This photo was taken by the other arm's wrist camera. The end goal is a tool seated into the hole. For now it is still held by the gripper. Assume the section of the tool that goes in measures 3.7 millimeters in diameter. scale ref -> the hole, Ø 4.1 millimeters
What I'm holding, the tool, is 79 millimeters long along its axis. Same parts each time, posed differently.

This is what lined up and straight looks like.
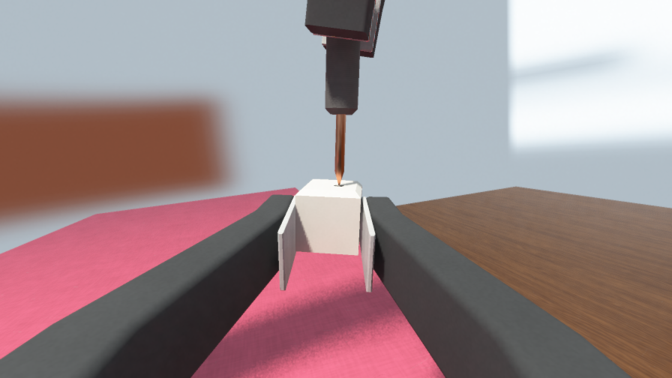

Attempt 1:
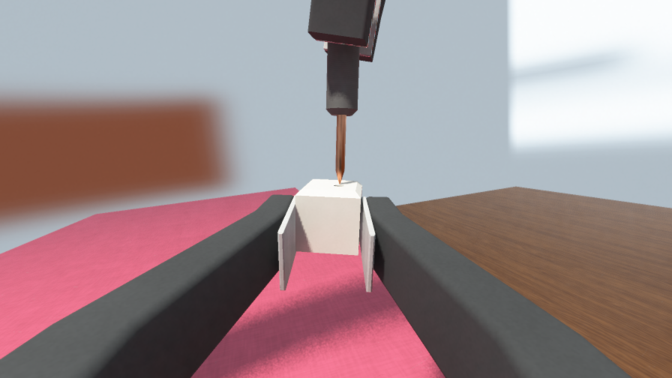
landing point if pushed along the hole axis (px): (339, 184)
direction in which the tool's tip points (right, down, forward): [-0.03, 0.99, 0.14]
